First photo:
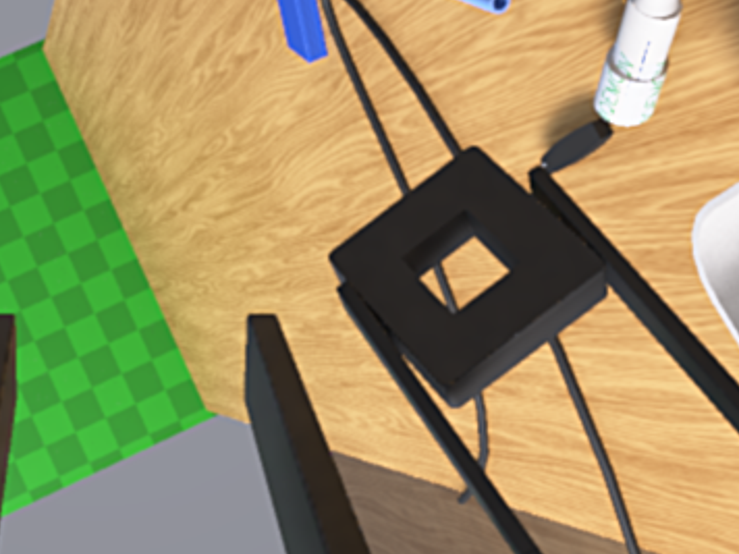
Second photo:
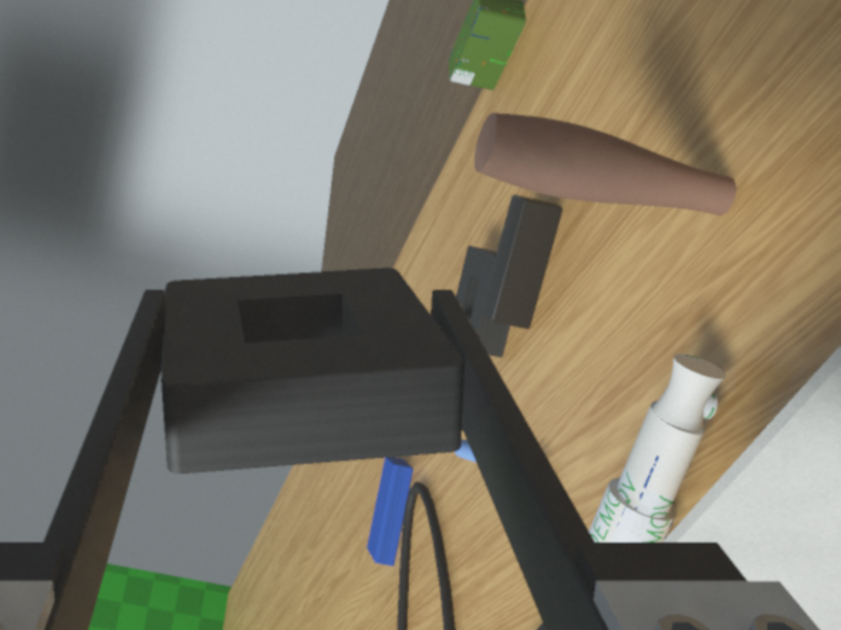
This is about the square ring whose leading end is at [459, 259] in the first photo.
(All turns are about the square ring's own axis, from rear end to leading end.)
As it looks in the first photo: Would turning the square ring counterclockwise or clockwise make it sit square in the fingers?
clockwise
